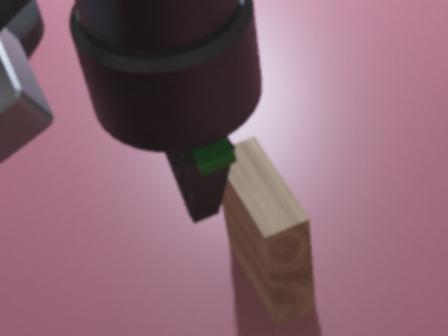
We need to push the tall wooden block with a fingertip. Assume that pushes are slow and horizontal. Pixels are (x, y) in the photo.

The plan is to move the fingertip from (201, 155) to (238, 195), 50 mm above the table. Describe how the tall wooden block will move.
It slides along with almost no turn.
